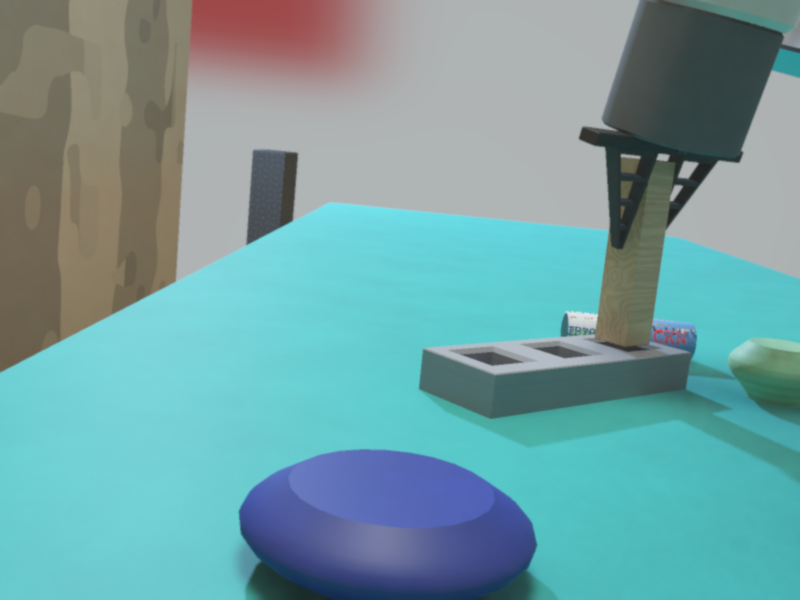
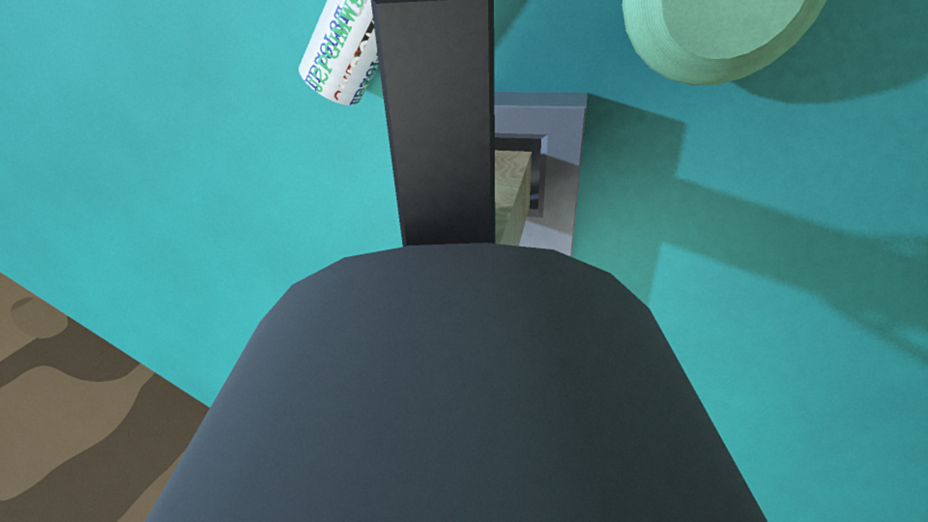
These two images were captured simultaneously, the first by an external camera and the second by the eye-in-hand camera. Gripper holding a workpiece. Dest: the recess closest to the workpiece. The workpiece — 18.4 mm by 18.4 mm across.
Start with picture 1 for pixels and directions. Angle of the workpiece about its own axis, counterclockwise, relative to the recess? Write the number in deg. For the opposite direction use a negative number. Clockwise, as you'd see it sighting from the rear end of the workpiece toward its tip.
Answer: 0

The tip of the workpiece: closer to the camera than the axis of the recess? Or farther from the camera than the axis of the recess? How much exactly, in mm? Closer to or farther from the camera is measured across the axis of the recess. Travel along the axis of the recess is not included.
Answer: 0.4 mm closer
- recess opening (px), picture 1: (622,343)
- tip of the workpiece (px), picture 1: (621,341)
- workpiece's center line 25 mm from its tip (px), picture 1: (628,290)
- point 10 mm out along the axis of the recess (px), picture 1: (625,323)
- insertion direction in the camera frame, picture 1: [-0.10, 0.98, 0.16]
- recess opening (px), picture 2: (501,176)
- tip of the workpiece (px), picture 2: (501,178)
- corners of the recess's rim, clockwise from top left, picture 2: (464,138), (540,140), (537,212), (467,207)
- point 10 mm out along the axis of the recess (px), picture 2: (496,188)
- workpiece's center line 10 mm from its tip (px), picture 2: (495,191)
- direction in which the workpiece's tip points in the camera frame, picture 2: [0.24, -0.53, 0.81]
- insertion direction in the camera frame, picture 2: [0.24, -0.53, 0.82]
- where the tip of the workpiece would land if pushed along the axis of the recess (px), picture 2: (501,177)
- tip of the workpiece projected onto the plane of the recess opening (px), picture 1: (621,343)

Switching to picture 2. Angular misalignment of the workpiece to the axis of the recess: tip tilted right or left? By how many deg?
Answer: 0 degrees
